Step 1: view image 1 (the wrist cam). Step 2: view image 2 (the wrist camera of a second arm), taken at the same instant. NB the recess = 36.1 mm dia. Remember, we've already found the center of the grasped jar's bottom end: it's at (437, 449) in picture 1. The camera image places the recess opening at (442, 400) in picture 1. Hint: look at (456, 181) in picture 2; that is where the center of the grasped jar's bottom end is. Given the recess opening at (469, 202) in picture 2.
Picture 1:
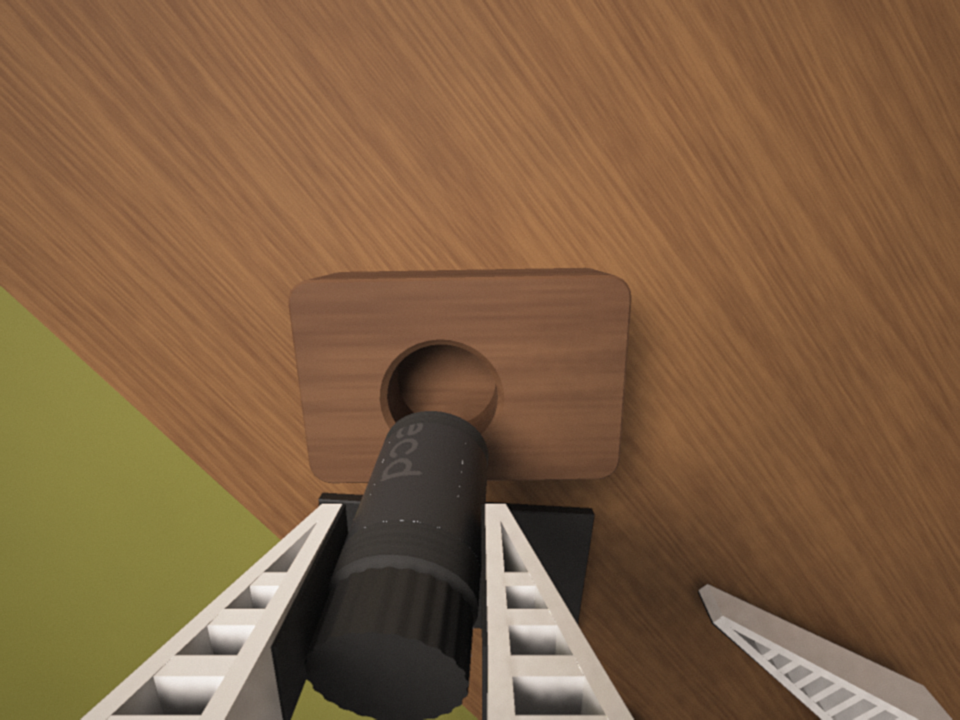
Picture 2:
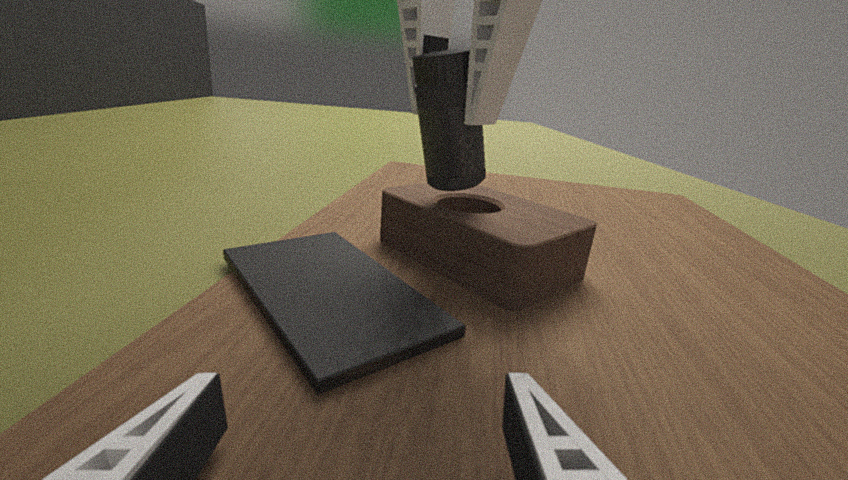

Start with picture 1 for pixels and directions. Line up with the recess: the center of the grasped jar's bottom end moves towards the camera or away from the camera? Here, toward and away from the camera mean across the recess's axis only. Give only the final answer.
Towards
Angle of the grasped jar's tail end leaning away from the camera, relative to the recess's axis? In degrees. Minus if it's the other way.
13.6
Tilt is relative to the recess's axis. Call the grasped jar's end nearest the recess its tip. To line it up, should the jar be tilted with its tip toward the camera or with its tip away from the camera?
Tilt it 13.6° with its tip away from the camera.
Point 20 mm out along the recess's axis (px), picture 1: (436, 425)
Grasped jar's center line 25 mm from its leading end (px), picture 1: (422, 514)
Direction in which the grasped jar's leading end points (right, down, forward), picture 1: [0.06, -0.48, 0.88]
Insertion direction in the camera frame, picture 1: [0.00, -0.27, 0.96]
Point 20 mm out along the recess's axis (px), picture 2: (473, 166)
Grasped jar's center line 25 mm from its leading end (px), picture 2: (452, 134)
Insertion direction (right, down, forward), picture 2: [-0.08, 0.93, 0.36]
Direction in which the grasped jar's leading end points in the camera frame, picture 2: [0.13, 0.88, 0.45]
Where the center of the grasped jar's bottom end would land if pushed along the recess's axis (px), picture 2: (454, 204)
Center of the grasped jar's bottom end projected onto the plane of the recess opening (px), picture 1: (440, 432)
